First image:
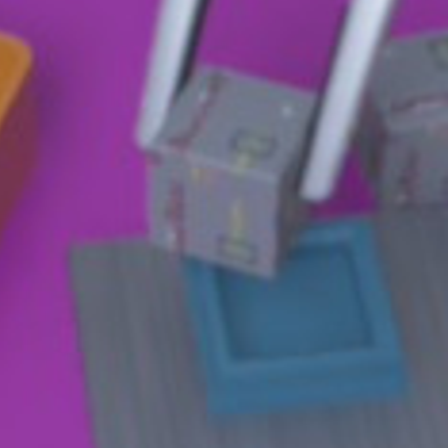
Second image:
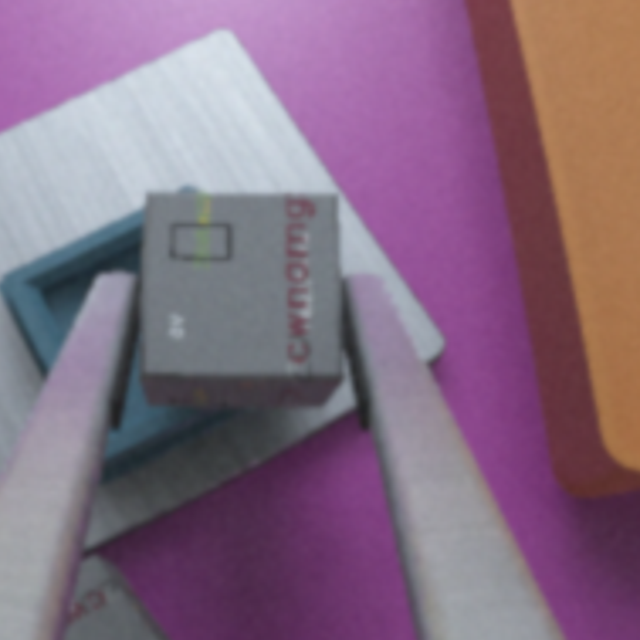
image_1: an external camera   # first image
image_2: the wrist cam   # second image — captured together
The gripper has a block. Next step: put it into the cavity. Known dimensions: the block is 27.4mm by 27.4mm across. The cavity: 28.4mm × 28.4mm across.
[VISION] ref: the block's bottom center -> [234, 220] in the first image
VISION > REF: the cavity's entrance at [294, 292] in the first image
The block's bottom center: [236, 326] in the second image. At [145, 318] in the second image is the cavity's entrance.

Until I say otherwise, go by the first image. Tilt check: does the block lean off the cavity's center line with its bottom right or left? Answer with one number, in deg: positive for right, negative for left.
1
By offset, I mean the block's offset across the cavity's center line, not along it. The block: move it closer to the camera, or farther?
Closer
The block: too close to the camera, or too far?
Too far
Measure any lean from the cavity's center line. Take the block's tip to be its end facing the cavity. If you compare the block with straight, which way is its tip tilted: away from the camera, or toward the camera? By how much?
Toward the camera, 5 degrees
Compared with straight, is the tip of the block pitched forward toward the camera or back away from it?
The tip is pitched forward toward the camera.
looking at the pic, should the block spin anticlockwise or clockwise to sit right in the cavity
anticlockwise
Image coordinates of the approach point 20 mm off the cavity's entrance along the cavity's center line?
[299, 231]
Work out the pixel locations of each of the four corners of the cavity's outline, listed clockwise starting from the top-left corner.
[217, 248], [348, 234], [374, 339], [238, 353]
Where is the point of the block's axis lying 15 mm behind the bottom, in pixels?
[235, 168]
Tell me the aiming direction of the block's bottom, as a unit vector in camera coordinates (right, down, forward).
[-0.03, 0.71, 0.71]
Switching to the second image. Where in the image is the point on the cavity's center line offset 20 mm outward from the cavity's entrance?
[134, 282]
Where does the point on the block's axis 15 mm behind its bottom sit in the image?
[239, 305]
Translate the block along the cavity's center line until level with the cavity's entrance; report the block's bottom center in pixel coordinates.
[236, 344]
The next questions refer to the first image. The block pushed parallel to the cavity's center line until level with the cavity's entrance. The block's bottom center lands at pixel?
[232, 255]
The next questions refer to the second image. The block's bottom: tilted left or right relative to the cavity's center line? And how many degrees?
2° left
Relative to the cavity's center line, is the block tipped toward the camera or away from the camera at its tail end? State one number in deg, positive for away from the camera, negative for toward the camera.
-4
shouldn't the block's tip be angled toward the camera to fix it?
yes
